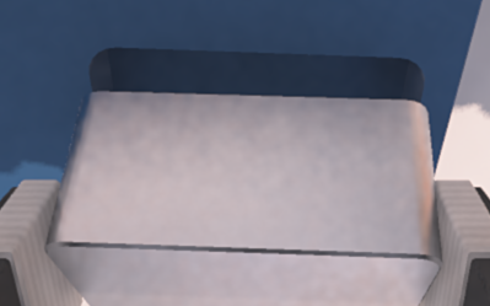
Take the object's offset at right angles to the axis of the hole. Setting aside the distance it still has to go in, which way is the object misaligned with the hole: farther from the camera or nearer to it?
Nearer

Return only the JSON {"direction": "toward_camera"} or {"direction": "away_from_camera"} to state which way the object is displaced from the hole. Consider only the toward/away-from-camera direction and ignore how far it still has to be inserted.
{"direction": "toward_camera"}

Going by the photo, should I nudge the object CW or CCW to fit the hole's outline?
Nudge it 2° CW.

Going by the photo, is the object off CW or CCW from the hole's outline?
It's off 2° CCW.

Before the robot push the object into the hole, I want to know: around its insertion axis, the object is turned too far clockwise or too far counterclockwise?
Too far counterclockwise

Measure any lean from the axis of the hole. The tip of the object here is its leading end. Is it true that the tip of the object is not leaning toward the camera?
No
